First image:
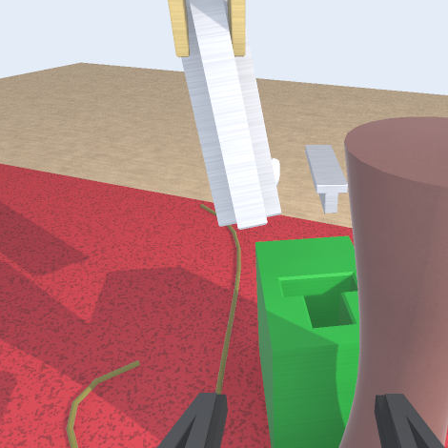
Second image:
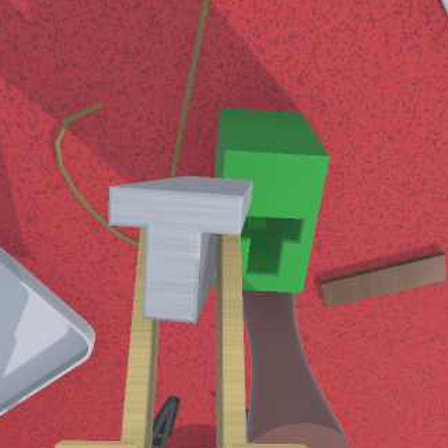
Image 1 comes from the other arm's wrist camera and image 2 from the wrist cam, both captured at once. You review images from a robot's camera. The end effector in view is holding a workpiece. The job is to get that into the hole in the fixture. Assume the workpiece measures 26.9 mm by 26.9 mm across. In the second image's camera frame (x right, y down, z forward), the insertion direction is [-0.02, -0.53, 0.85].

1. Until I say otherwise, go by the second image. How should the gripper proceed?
Tilt the workpiece's back end 3° right and 22° away from the camera, pivoting on its tip. Move the workpiece 18 mm right and 33 mm away from the camera. Then push it straight in.
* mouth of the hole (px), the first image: (324, 298)
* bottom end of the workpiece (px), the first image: (251, 222)
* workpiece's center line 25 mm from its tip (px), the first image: (238, 161)
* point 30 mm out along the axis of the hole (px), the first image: (328, 231)
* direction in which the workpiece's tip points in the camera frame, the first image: [0.18, 0.96, 0.22]
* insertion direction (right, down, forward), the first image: [-0.02, 0.85, 0.52]
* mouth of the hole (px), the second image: (265, 247)
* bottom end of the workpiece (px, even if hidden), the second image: (217, 211)
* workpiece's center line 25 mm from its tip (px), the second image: (211, 217)
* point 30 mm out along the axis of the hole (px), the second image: (273, 281)
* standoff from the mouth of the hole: 21 mm
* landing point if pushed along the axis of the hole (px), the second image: (216, 191)
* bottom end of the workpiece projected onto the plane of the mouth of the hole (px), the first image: (253, 264)
